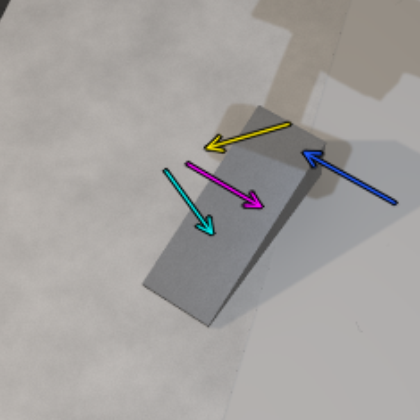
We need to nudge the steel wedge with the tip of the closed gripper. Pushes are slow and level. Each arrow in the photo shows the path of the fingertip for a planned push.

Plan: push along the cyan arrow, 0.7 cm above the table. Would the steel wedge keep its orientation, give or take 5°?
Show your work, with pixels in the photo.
The push goes from [165, 170] to [211, 233].
In the photo, it goes mostly down.
The center of mass is at [250, 197]. Projected to the push's height, it's at [250, 202].
The push's line passes left of the center of mass.
Pushing down, left of the center of mass, turns it counterclockwise.
Answer: No
